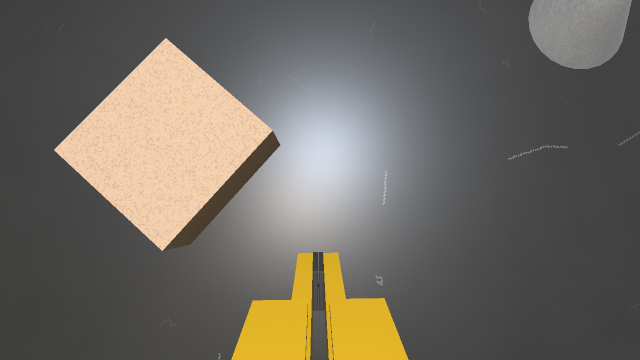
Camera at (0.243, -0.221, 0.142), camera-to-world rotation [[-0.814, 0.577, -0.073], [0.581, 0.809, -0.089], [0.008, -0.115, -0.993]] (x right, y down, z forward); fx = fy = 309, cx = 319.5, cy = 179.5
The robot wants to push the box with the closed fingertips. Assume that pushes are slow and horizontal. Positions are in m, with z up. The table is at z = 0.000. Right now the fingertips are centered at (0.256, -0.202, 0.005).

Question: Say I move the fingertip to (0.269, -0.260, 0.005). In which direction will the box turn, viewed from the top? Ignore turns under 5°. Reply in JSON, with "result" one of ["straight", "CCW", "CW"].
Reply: {"result": "straight"}
